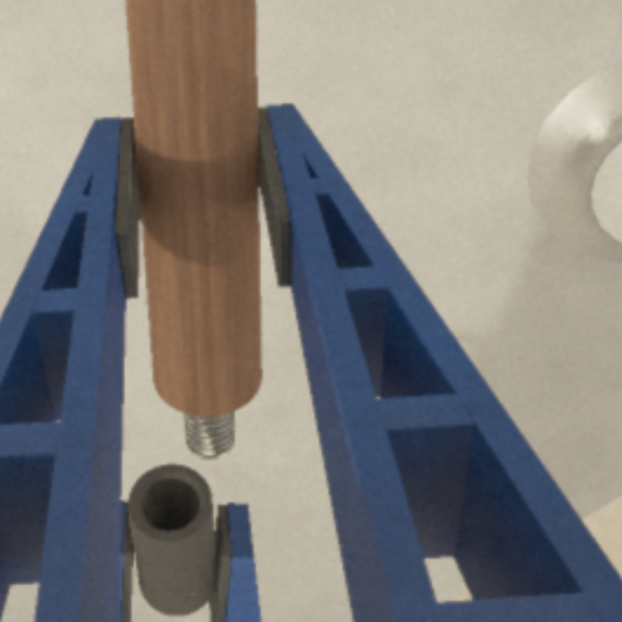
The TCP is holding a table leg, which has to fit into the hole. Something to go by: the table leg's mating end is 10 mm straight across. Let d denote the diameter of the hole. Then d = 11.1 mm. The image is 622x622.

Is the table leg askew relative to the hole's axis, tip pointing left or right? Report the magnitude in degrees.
1° left
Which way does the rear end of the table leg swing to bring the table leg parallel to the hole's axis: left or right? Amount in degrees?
1° left
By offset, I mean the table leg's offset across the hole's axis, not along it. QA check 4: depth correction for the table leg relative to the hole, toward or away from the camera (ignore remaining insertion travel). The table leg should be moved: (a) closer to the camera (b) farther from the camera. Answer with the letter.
a
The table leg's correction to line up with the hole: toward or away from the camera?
Toward
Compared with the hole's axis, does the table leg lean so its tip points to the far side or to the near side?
Near side
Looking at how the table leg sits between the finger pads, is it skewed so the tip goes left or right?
Left
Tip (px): [210, 440]
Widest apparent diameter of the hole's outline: 58 px
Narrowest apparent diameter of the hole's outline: 52 px
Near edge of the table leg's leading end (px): [212, 461]
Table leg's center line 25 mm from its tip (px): [205, 341]
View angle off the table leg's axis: 41°
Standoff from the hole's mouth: 0.8 cm
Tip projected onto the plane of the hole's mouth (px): [212, 466]
